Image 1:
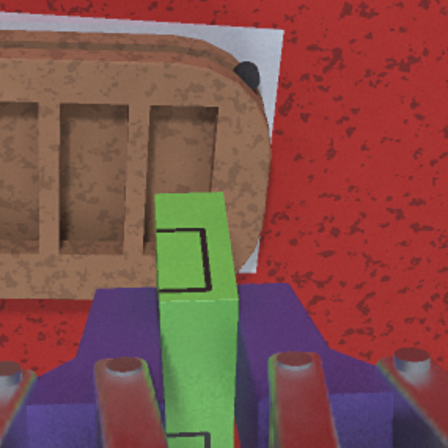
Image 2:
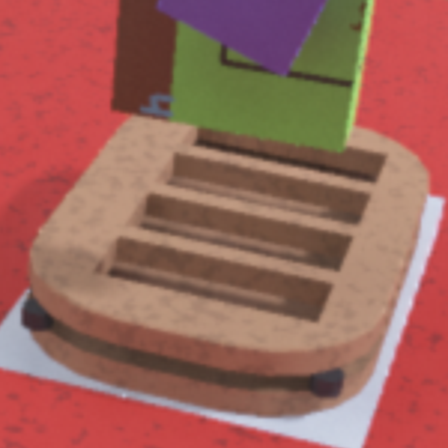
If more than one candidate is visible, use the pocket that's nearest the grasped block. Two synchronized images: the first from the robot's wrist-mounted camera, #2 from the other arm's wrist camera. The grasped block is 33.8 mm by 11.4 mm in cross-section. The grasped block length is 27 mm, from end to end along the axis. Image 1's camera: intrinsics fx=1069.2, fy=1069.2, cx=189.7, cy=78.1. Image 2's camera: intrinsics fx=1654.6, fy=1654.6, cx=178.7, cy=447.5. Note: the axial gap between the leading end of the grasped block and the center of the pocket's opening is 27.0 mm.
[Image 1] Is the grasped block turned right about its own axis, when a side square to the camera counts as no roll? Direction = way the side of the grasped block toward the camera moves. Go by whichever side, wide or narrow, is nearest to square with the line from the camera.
yes
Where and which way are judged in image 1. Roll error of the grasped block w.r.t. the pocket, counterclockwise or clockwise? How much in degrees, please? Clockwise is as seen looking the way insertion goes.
counterclockwise, 3°
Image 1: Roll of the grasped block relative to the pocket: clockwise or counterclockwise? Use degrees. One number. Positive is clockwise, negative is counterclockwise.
-3
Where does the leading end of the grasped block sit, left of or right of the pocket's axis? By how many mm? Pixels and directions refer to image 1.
right, 0.3 mm
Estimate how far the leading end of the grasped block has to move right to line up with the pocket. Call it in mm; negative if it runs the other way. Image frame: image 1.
-0.3
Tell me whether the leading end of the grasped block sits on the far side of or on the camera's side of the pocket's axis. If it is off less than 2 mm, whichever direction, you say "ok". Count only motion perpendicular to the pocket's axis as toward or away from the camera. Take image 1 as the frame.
ok
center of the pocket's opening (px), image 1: x=179, y=183
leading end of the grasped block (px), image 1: x=188, y=272
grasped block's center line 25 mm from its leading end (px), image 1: x=197, y=377
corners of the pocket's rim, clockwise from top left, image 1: x=150, y=105, x=218, y=106, x=205, y=256, x=142, y=255
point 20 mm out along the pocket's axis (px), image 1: x=184, y=246
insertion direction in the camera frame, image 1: [-0.06, -0.48, 0.88]
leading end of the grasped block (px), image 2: x=233, y=116
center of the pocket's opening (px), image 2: x=214, y=278
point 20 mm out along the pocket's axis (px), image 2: x=229, y=159
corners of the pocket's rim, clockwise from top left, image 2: x=117, y=235, x=334, y=283, x=317, y=323, x=92, y=272
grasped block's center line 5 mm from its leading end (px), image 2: x=237, y=83
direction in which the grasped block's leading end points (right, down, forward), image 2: [-0.09, 0.81, 0.58]
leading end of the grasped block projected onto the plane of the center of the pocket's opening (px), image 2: x=213, y=279
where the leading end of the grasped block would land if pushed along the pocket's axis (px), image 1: x=180, y=184
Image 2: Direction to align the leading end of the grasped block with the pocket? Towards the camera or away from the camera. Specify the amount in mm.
away, 0.3 mm
